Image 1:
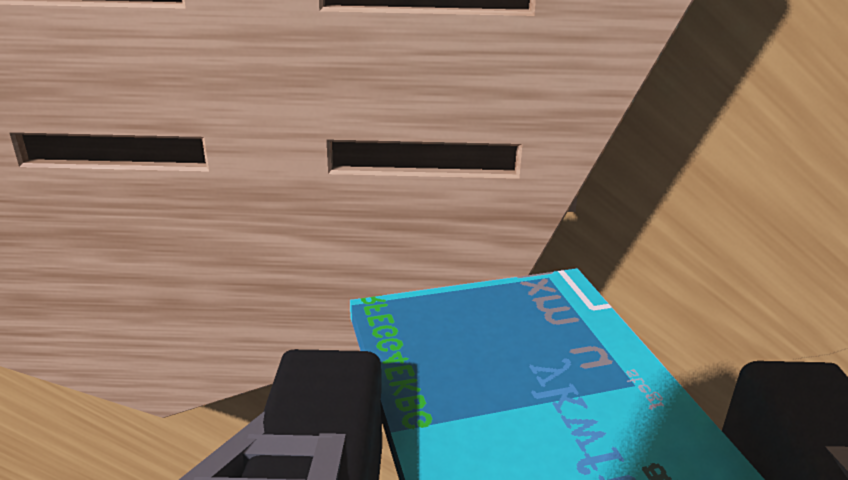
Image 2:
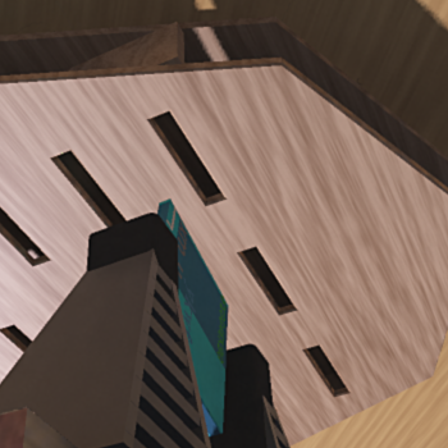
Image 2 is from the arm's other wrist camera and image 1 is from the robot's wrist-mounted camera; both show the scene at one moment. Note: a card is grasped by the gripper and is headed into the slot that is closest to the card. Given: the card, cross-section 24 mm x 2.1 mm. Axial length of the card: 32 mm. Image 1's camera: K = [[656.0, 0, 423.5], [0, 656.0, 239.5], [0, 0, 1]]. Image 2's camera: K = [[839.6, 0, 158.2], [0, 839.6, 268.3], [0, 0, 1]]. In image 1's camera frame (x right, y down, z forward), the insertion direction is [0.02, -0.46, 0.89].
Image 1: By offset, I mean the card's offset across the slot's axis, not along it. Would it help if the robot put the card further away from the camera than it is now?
No
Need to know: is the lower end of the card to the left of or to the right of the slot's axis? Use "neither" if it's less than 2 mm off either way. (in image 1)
Right
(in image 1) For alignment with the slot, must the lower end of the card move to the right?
No
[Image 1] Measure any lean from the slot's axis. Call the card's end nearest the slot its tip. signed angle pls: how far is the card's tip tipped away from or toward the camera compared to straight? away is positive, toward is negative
-3°
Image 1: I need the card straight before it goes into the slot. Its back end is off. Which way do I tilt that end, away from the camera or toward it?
Toward the camera.
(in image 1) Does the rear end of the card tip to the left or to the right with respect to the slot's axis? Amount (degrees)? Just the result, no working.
Right, 16°
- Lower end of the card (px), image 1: (467, 291)
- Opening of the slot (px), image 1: (423, 159)
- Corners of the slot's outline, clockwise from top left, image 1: (329, 142), (518, 147), (516, 175), (331, 171)
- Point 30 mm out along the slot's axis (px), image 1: (418, 267)
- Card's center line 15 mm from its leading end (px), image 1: (526, 391)
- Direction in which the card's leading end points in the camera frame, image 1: [-0.27, -0.48, 0.83]
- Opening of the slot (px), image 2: (189, 161)
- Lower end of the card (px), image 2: (195, 255)
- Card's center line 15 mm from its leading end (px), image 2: (189, 307)
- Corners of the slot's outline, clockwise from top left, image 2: (149, 120), (169, 112), (224, 198), (206, 204)
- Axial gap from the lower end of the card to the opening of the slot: 30 mm
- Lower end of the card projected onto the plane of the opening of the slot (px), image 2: (190, 139)
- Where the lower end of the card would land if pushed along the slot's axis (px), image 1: (458, 178)
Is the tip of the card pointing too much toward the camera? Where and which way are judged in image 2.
No
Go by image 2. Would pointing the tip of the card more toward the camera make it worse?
No
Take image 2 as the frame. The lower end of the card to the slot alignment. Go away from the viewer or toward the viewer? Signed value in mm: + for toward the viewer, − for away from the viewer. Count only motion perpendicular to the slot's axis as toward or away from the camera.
-6
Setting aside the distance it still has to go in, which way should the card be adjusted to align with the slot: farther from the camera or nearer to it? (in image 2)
Farther
